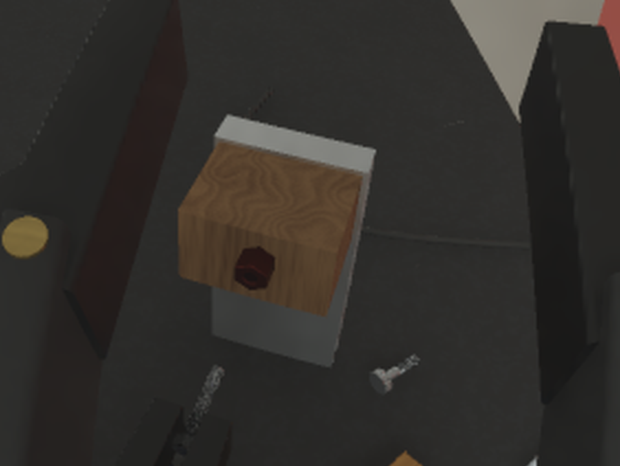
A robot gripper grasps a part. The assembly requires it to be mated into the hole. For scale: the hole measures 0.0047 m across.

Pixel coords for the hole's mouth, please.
[250, 278]
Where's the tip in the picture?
[217, 369]
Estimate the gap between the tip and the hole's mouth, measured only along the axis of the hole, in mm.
32.0 mm
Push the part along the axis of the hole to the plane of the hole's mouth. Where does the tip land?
[250, 296]
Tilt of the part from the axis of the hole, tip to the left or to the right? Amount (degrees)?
0°
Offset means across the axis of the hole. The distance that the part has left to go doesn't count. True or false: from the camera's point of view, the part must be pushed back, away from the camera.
False
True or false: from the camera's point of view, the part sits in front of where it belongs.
False
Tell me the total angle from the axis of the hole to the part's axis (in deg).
0°
